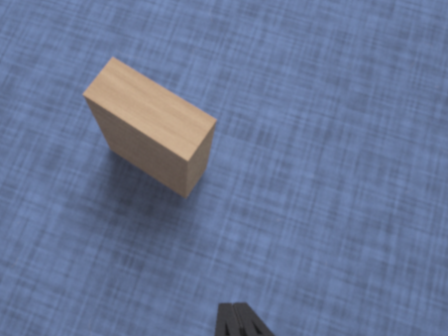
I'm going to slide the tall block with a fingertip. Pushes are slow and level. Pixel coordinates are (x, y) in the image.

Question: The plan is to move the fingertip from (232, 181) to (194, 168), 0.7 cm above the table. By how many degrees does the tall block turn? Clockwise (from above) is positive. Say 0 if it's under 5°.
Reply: 0
